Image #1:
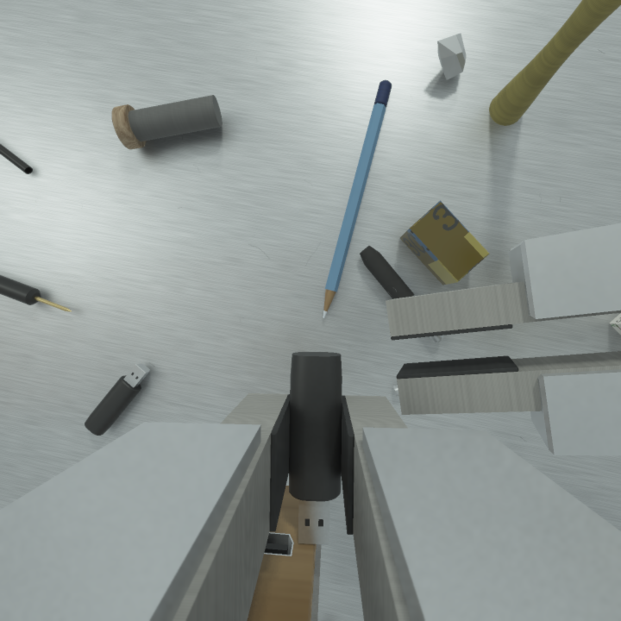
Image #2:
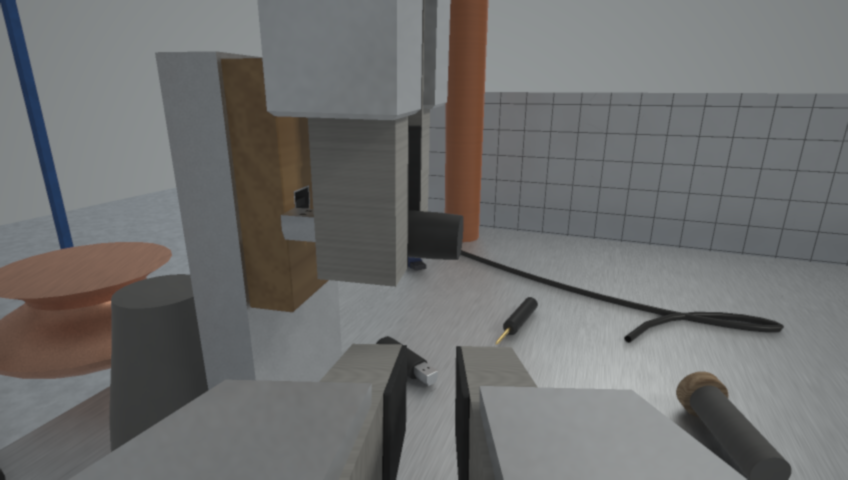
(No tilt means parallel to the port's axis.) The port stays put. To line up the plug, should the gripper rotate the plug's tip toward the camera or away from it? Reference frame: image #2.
Rotate the tip 2° away from the camera.

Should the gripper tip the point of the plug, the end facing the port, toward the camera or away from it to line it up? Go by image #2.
Away from it

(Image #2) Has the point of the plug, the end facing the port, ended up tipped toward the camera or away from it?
Toward the camera

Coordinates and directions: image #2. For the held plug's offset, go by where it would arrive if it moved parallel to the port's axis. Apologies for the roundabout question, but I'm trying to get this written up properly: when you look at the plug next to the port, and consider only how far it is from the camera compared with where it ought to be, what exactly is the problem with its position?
It's too close to the camera

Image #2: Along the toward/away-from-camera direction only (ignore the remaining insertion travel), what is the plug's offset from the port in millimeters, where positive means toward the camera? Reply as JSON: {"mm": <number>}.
{"mm": 8.4}

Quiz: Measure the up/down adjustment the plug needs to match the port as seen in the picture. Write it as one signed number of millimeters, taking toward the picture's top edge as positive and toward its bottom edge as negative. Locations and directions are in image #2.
+6.4 mm

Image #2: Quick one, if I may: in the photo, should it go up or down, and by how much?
Up, 6.4 mm
